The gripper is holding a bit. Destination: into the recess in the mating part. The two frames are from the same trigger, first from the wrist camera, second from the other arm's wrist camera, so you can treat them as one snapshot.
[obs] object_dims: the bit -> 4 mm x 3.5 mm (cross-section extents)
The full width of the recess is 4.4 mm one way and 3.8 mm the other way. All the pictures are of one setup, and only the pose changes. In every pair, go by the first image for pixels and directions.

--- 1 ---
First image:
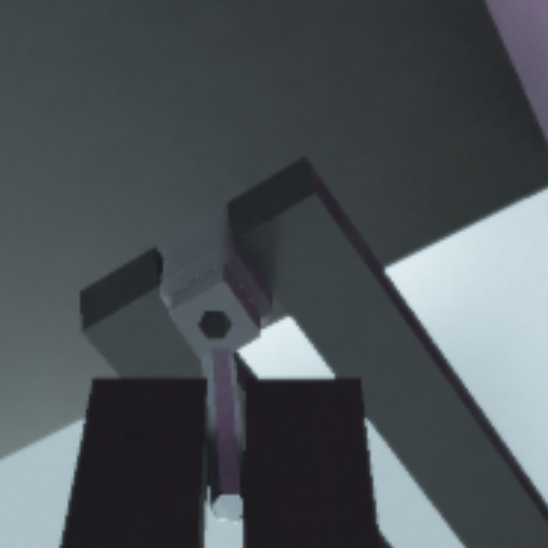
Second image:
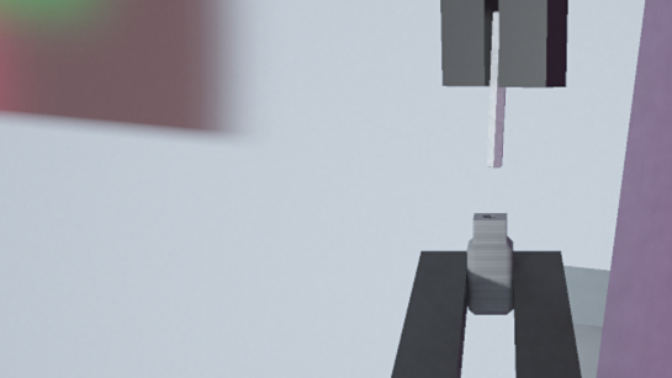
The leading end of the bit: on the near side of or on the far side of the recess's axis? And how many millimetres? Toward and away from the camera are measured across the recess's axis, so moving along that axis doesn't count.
near side, 0.9 mm

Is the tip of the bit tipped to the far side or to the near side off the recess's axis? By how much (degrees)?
far side, 1 degree

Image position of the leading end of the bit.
(218, 360)

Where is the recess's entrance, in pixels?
(215, 324)

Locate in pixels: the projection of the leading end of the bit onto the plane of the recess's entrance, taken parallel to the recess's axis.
(220, 318)

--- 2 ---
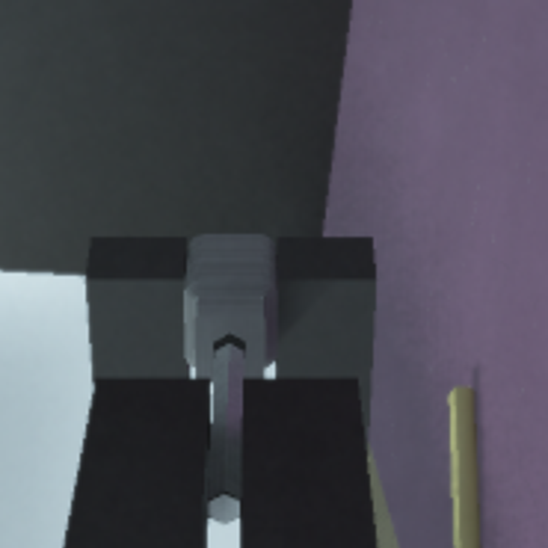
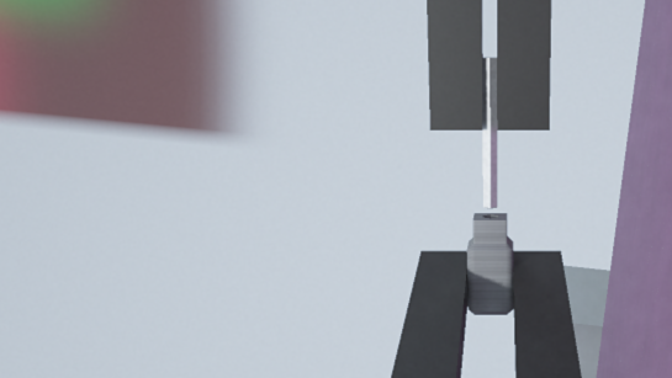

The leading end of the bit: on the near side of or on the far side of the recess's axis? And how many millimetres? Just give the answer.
0.0 mm

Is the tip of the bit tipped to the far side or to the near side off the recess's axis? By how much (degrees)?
0 degrees

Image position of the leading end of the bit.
(229, 358)

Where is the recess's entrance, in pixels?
(229, 350)

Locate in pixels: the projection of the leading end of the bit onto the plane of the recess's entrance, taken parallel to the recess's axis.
(229, 350)

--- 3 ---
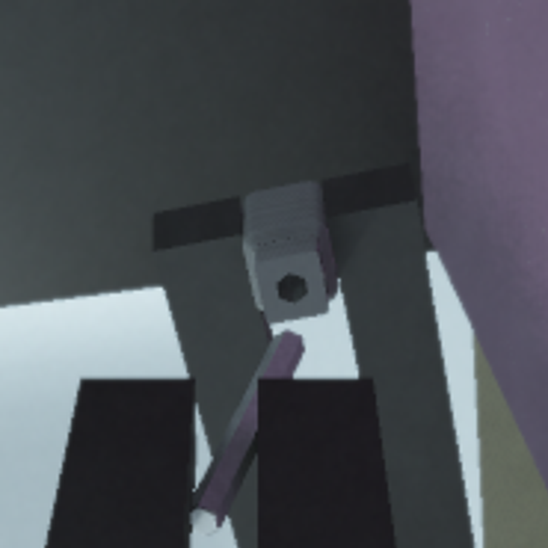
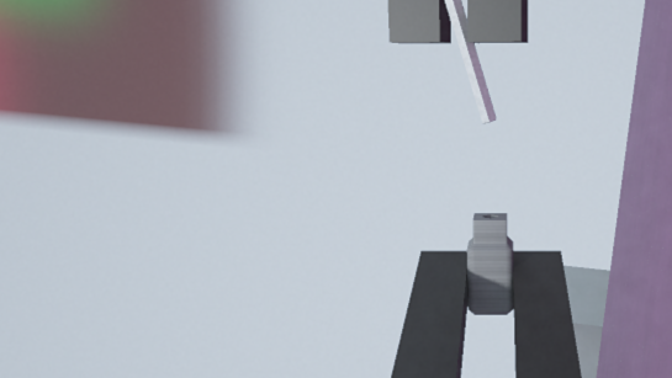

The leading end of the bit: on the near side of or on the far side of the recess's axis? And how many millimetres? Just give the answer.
near side, 2.7 mm

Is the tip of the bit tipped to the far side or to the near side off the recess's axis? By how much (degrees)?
near side, 7 degrees

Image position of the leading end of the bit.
(290, 342)

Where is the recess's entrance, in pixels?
(292, 288)

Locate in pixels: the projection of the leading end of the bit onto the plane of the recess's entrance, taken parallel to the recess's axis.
(287, 268)
